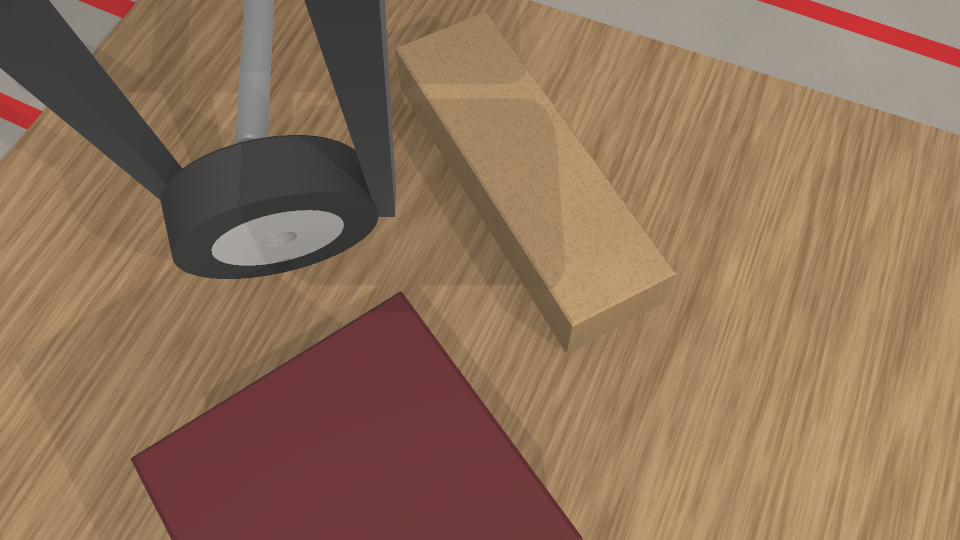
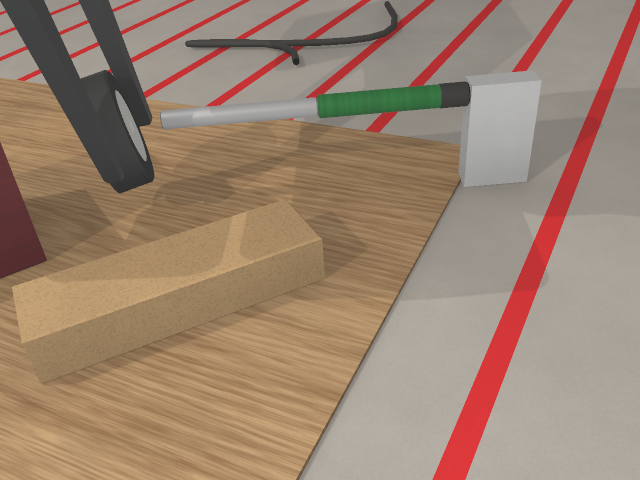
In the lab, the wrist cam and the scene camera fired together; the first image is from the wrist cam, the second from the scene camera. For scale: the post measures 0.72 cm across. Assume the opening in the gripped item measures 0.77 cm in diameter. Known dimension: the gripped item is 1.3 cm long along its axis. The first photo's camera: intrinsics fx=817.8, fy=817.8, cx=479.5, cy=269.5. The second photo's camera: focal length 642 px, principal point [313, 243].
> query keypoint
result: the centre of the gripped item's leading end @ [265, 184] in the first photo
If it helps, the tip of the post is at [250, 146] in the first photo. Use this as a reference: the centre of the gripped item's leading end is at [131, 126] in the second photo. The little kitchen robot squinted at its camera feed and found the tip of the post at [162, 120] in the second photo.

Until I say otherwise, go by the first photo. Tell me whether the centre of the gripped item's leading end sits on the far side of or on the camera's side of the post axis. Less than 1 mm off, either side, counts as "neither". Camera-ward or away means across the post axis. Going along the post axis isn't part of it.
Camera's side
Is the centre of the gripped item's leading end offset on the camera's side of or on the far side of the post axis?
Camera's side
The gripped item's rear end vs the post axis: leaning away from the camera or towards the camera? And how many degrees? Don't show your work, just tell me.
Away, 7°
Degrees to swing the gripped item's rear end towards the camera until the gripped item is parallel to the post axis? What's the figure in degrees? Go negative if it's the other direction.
7
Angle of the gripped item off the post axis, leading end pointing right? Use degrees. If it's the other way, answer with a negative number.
-15
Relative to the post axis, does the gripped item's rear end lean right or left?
Right
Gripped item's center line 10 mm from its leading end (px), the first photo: [275, 225]
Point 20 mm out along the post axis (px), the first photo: [246, 221]
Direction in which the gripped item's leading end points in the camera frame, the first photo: [-0.29, -0.92, 0.27]
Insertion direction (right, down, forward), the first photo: [-0.08, -0.88, 0.46]
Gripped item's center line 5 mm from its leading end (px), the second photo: [119, 130]
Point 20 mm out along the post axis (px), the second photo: [110, 124]
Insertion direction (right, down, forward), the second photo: [1.00, -0.09, 0.00]
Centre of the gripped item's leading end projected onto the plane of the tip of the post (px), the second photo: [160, 123]
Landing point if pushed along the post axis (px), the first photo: [267, 143]
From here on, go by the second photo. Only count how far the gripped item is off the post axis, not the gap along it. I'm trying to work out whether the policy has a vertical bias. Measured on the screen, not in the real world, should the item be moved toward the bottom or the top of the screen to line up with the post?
Top
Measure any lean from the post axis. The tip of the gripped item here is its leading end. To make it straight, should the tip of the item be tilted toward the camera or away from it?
The tip should be tilted 7° toward the camera.
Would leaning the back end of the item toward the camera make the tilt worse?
Yes
